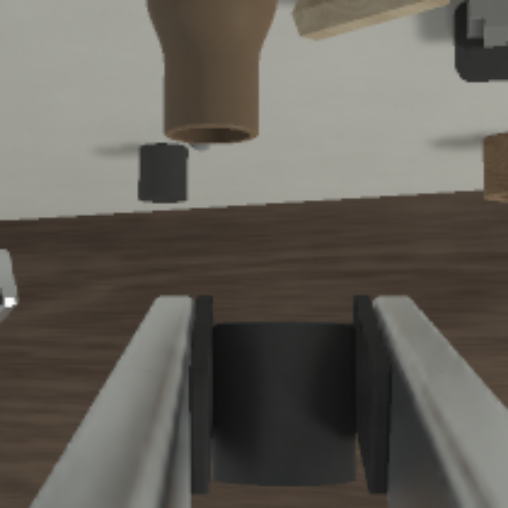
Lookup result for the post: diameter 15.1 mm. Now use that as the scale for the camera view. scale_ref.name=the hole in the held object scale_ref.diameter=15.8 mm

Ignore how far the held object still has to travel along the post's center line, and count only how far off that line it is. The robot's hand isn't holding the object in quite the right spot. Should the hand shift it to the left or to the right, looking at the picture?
It should shift it to the left.
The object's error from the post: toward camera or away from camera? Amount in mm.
Toward camera, 24.4 mm.
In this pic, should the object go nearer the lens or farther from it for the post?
Farther
